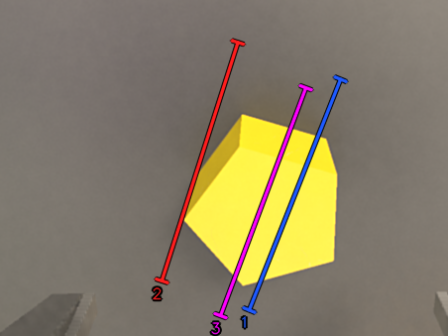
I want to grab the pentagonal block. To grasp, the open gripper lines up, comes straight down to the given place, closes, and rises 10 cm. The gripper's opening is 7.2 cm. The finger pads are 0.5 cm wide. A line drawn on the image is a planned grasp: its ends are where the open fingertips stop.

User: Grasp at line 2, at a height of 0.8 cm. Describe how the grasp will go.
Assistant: A finger catches its edge, and pushes it aside.
